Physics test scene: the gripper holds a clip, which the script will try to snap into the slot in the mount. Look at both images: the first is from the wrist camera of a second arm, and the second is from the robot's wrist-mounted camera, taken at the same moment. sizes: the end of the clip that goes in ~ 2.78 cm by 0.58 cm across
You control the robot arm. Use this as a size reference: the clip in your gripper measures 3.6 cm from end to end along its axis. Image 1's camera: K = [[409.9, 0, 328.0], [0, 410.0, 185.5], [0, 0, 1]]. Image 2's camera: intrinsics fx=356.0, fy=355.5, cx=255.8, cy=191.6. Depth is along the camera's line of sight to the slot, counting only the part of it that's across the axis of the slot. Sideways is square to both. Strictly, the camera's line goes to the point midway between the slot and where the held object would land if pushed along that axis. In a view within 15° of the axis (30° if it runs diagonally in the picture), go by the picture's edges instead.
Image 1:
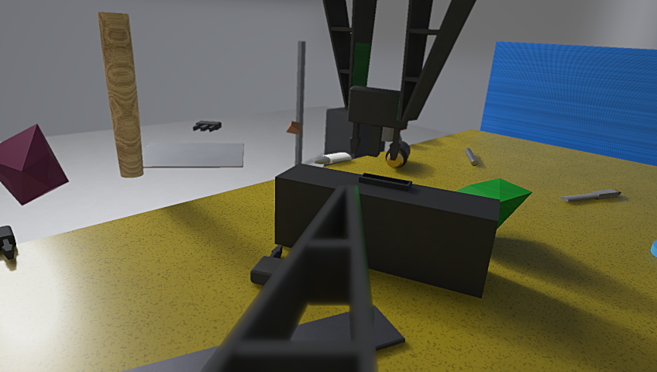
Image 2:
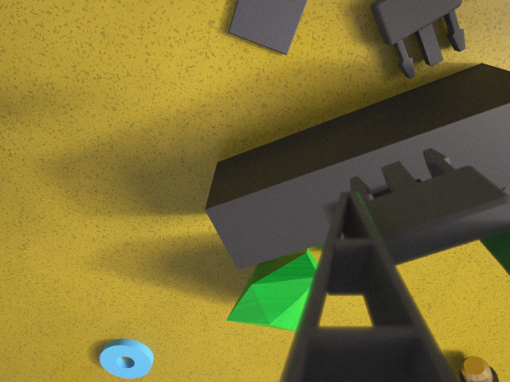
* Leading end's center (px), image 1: (373, 155)
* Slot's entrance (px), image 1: (385, 178)
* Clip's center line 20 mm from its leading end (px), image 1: (377, 119)
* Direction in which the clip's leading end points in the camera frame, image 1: [-0.06, 0.92, 0.39]
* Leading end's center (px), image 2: (392, 171)
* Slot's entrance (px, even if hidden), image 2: (384, 207)
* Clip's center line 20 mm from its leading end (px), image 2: (414, 203)
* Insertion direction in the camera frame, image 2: [0.01, -0.48, 0.88]
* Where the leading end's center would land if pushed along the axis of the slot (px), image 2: (372, 145)
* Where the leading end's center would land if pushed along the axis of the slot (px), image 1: (370, 191)

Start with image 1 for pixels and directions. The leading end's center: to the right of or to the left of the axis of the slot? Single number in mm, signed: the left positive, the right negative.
8.3

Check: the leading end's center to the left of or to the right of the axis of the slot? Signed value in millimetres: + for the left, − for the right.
8.3

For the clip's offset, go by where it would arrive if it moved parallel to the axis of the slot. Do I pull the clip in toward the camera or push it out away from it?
Push it out away from the camera, 25.5 mm.

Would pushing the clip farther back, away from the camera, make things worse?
No

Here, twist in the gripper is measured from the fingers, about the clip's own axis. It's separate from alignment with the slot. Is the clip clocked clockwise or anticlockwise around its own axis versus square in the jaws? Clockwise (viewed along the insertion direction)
Anticlockwise

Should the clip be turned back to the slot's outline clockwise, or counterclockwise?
clockwise

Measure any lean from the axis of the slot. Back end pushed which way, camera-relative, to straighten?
Away from the camera.

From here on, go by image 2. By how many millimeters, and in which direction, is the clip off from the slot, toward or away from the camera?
25.5 mm toward the camera

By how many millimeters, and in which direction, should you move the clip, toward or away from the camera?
25.5 mm away from the camera
